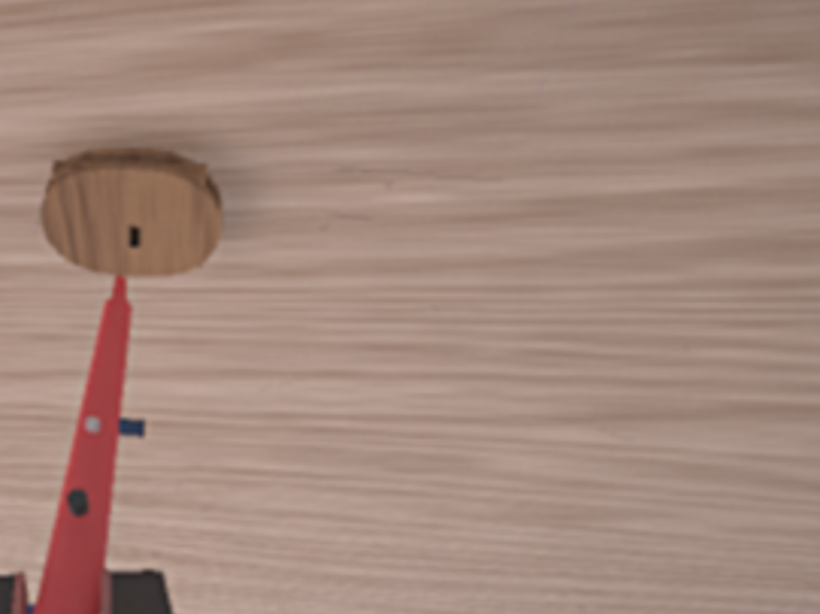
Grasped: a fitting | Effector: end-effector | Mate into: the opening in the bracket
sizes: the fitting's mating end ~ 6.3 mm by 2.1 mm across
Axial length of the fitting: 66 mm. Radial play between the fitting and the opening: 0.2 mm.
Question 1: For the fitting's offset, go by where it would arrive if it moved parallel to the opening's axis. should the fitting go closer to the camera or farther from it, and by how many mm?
farther from the camera, 6.6 mm
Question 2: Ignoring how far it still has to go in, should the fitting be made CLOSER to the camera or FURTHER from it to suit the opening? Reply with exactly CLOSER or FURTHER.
FURTHER
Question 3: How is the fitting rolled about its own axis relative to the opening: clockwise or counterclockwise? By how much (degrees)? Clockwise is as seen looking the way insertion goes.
Can't tell exactly from this view: probably between 10° clockwise and 22° counterclockwise. I'd look again from closer, or from another side.
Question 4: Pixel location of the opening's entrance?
(134, 236)
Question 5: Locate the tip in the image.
(121, 286)
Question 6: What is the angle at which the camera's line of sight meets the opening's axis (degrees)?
45°
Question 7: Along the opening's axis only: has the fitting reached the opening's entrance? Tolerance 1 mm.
no
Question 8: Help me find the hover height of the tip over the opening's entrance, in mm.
19.5 mm
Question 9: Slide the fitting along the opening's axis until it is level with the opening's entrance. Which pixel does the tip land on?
(132, 212)
